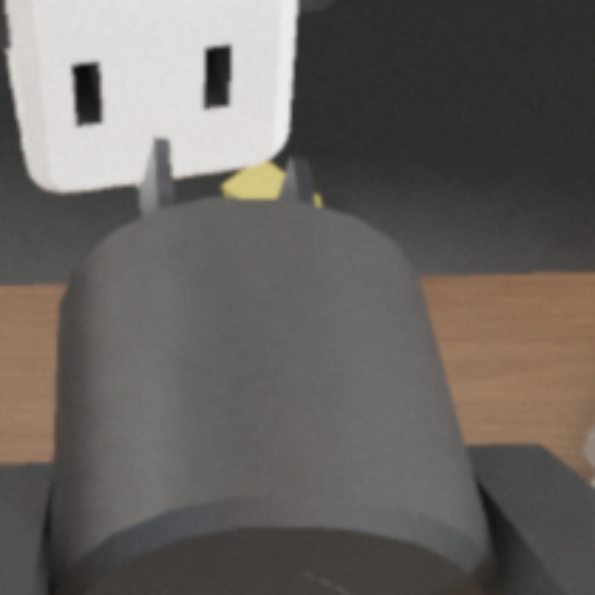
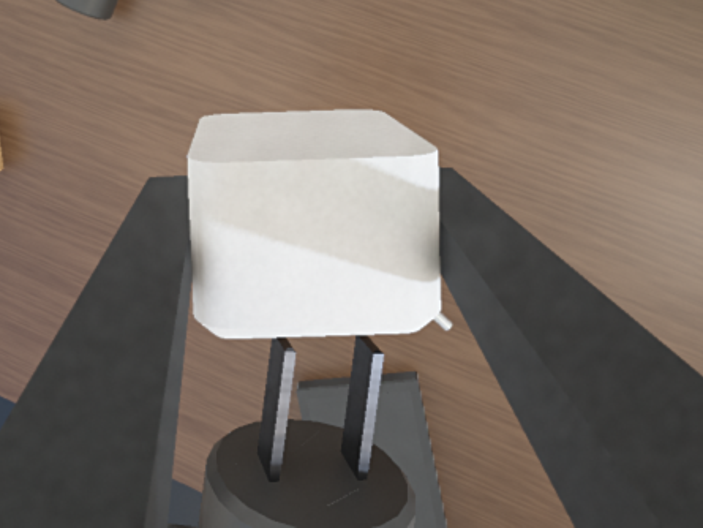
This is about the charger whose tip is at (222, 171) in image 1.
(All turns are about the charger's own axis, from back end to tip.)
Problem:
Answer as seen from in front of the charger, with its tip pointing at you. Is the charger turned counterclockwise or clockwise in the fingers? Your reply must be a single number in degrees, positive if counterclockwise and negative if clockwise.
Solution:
12.7

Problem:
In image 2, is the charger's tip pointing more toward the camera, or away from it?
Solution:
Toward
